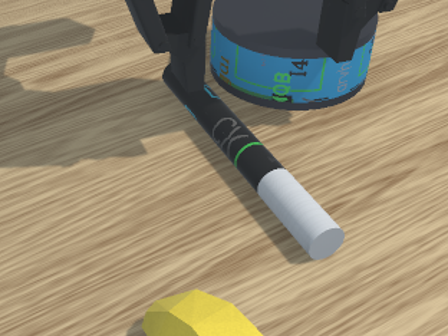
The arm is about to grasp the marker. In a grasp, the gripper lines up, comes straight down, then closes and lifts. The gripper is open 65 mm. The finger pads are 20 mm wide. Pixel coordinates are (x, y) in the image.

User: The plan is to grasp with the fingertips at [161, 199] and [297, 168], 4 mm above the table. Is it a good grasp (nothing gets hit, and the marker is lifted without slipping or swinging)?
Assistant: Yes
